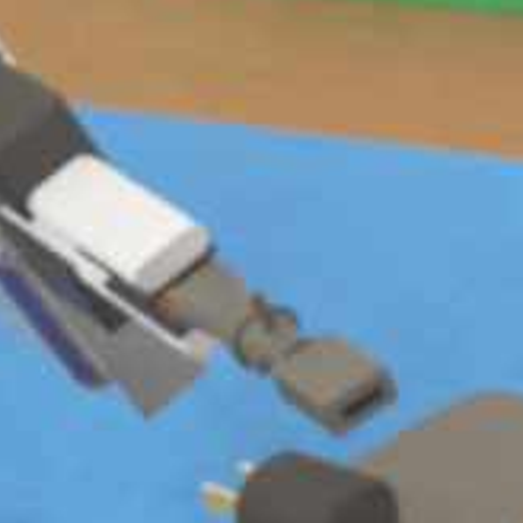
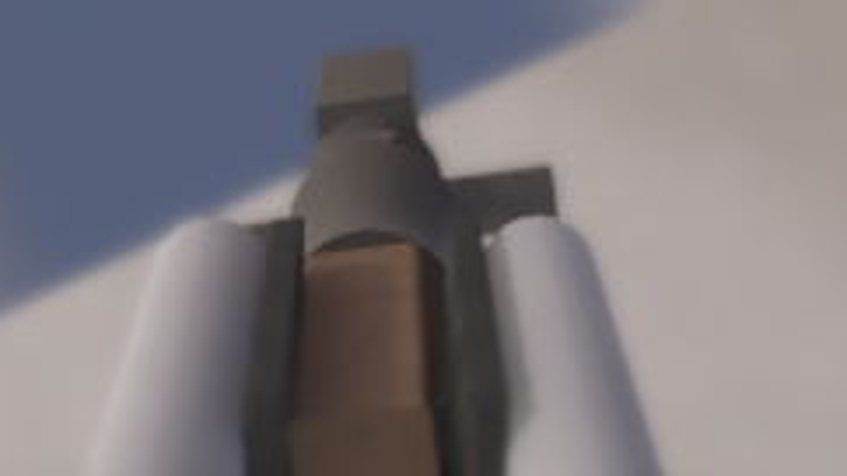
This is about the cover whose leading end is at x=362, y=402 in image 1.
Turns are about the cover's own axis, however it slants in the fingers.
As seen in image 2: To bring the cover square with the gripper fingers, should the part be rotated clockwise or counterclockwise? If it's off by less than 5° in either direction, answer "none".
Clockwise
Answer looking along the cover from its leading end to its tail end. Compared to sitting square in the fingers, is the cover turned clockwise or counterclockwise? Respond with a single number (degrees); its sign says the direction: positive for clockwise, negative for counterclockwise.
7.8
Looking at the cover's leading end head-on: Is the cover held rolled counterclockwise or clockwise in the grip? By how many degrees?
7.8° clockwise
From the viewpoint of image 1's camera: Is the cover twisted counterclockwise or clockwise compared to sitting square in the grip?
Clockwise
